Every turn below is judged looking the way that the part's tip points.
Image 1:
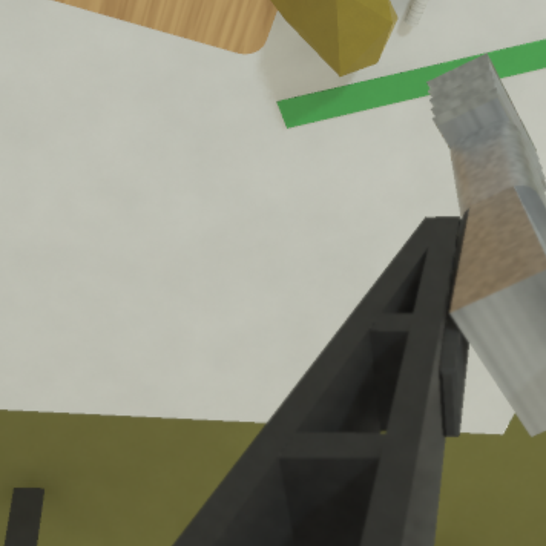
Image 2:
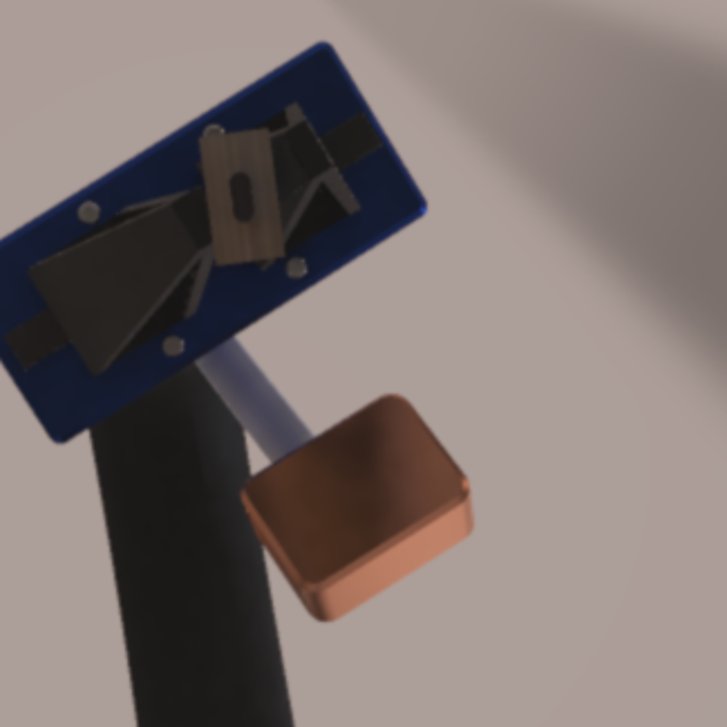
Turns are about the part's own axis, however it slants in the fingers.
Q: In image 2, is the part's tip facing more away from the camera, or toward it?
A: Toward
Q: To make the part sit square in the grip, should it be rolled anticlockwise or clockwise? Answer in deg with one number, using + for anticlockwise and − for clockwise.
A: -24
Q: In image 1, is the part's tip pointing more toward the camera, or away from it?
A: Away
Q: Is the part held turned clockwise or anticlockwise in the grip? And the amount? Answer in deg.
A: Anticlockwise, 24°
